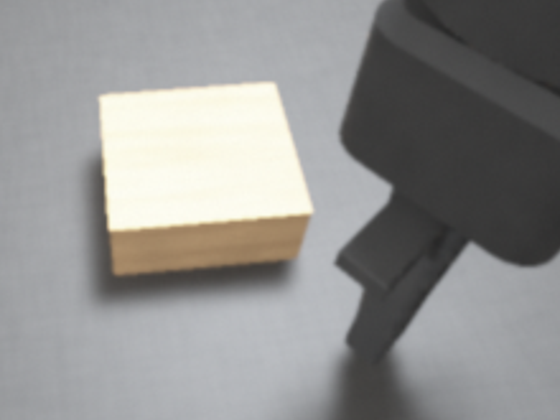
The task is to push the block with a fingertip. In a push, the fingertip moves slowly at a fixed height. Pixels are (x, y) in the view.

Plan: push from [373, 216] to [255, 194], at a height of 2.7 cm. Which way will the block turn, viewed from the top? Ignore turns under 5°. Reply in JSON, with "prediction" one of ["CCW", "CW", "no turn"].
{"prediction": "CW"}
